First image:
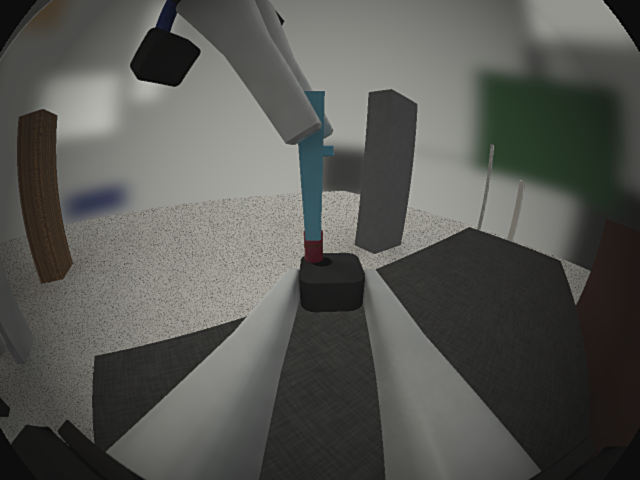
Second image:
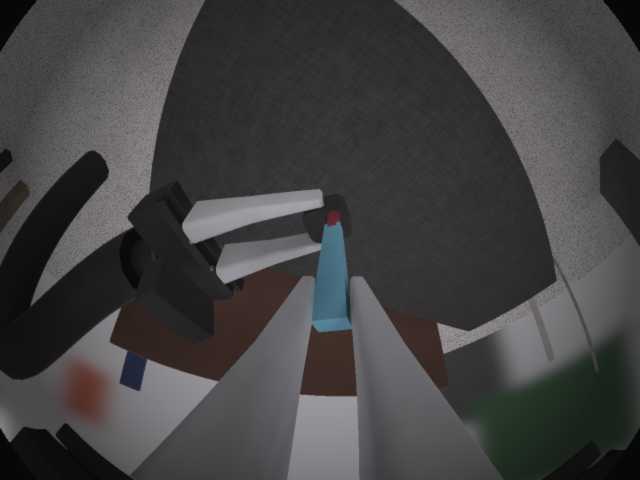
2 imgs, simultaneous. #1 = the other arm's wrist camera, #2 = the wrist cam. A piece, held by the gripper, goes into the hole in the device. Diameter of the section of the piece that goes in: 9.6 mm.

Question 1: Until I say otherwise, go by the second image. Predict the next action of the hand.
Move the piece 4.4 mm farther from the camera. Then guide it straight in.
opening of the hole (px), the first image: [322, 261]
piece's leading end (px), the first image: [313, 258]
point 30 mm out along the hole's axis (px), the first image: [321, 203]
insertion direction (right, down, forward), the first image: [0.02, 0.93, 0.36]
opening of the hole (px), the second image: [333, 220]
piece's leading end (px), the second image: [333, 215]
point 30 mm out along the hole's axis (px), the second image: [333, 250]
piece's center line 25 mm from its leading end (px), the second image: [333, 240]
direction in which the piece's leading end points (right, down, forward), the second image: [0.05, -0.69, 0.72]
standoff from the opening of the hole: 0.8 mm
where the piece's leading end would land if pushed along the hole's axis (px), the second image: [333, 215]
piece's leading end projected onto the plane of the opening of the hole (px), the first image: [314, 260]
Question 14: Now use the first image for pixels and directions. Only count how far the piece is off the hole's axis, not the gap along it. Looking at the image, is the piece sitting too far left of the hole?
Yes
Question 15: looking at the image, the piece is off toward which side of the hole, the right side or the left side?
the left side
